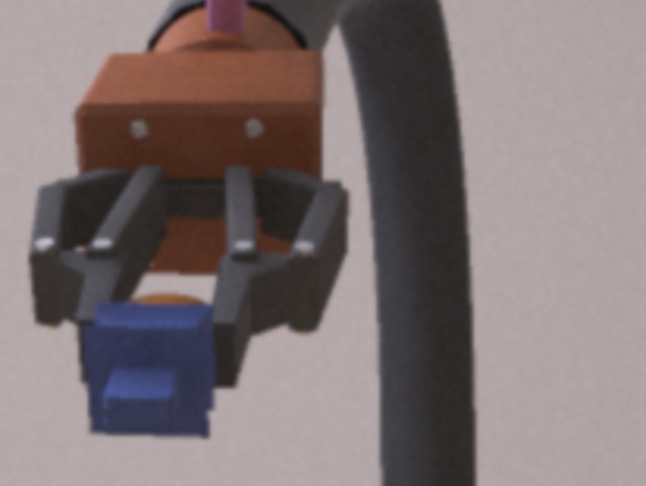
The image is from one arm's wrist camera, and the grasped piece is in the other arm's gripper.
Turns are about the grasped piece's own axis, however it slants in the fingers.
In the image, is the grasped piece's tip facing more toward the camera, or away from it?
toward
